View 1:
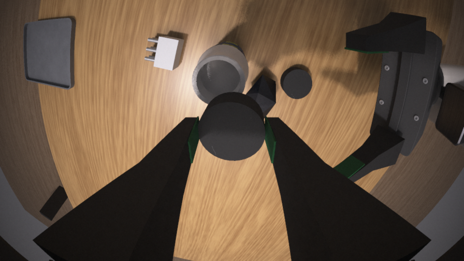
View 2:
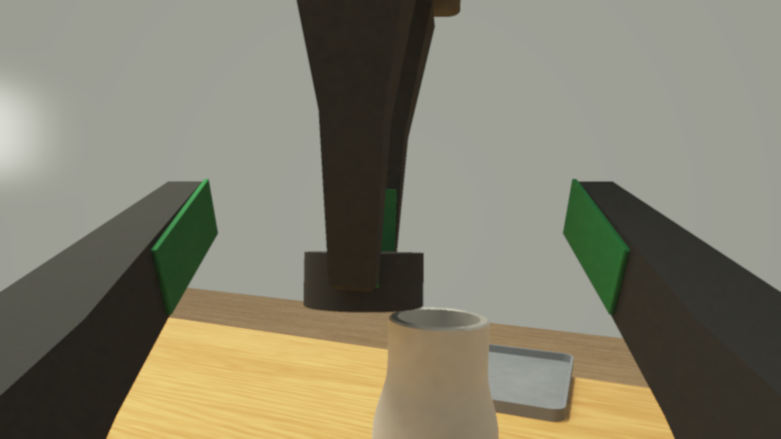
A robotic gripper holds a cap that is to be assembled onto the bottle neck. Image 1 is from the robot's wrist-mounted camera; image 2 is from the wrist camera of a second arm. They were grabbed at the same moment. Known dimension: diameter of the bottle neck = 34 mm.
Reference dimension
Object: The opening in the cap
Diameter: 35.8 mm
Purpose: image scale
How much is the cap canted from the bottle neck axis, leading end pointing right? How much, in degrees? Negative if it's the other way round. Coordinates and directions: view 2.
+1
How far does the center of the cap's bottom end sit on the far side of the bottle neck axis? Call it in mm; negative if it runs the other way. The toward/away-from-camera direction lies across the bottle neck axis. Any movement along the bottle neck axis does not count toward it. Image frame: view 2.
-7.5
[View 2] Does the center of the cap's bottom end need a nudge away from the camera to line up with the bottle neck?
yes
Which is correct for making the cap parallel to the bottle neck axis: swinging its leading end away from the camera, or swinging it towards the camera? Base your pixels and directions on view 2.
away
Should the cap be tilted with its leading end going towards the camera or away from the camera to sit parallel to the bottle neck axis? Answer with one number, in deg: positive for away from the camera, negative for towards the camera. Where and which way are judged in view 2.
+4
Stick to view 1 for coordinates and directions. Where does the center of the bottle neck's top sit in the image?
(218, 81)
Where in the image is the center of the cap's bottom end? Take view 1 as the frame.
(233, 120)
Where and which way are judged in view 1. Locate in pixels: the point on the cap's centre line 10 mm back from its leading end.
(232, 127)
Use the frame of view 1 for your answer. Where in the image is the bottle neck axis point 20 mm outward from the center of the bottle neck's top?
(214, 91)
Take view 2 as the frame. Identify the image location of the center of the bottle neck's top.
(438, 317)
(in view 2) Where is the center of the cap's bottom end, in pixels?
(363, 305)
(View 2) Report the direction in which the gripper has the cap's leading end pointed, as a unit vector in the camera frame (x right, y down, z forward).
[-0.01, 1.00, -0.04]
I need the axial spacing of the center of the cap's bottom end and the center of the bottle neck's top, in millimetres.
4.7
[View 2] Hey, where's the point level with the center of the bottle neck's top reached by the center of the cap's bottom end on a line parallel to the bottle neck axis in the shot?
(363, 319)
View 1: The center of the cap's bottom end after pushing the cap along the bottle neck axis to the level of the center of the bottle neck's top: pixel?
(233, 117)
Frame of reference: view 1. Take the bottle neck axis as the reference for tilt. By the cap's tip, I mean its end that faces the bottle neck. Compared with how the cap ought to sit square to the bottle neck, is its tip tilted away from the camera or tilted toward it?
Toward it
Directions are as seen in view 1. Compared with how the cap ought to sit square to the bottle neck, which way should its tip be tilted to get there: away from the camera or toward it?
Away from the camera
